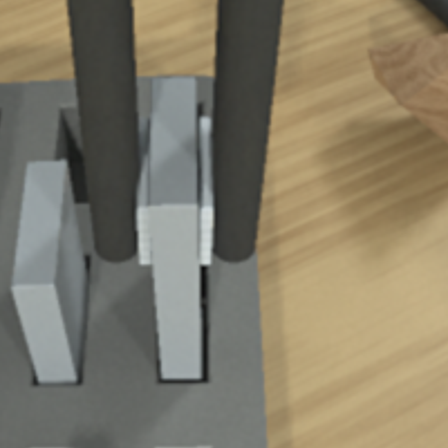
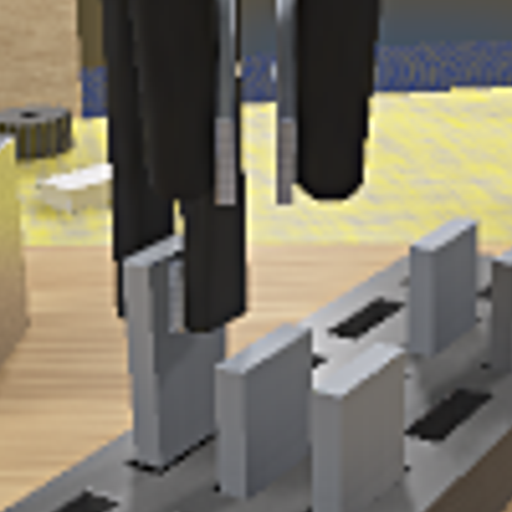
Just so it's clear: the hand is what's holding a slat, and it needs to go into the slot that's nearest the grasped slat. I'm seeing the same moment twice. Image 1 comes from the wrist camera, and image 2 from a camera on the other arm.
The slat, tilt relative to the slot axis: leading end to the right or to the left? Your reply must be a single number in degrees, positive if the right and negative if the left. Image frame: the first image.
0
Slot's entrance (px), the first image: [182, 313]
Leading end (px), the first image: [181, 315]
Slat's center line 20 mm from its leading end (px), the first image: [178, 248]
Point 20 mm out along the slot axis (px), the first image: [179, 246]
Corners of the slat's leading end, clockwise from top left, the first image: [163, 258], [199, 257], [200, 378], [162, 379]
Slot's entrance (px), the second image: [181, 442]
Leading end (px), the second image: [184, 441]
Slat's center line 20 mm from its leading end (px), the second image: [179, 359]
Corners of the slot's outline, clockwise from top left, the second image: [125, 464], [202, 413], [235, 422], [159, 474]
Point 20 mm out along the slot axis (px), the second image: [177, 361]
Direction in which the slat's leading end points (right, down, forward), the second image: [0.03, 0.91, 0.42]
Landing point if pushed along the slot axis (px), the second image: [184, 442]
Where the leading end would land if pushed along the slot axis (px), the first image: [181, 316]
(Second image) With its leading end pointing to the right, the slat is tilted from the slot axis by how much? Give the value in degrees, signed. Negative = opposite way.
0
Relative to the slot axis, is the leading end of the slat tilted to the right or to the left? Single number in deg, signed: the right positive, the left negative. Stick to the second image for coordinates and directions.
0
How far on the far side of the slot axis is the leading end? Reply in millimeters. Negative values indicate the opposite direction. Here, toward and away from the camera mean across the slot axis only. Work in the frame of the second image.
0
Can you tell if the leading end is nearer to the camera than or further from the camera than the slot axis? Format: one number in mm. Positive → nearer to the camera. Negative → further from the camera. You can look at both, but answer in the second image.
0
